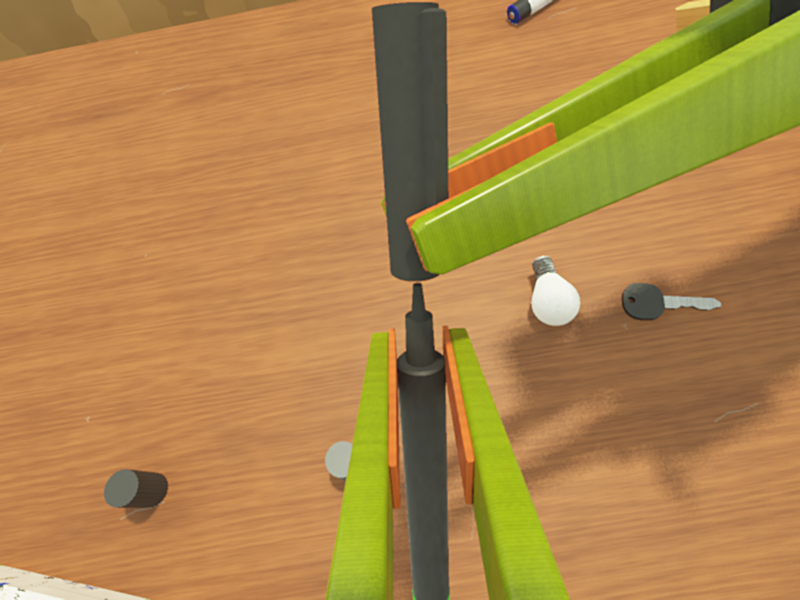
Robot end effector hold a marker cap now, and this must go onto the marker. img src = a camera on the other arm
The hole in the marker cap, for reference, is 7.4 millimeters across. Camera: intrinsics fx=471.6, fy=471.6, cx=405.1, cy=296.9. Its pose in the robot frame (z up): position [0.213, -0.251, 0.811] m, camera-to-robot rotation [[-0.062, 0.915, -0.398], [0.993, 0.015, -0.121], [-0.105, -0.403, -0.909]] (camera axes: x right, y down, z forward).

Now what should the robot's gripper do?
It's lined up and straight, so push it straight on.

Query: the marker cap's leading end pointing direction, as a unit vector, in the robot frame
[0.64, 0.01, -0.77]

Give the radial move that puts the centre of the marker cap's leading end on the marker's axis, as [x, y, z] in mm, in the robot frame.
[0.0, 0.0, 0.0]

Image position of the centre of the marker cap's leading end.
(416, 271)

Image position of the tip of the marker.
(417, 284)

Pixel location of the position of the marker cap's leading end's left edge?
(390, 272)

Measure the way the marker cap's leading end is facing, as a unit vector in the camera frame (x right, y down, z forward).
[0.05, 0.90, 0.44]

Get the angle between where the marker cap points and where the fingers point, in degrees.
72.6 degrees

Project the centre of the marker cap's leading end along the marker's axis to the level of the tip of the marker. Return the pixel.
(417, 284)

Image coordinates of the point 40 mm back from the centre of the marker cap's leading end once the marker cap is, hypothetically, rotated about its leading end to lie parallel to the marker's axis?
(407, 53)
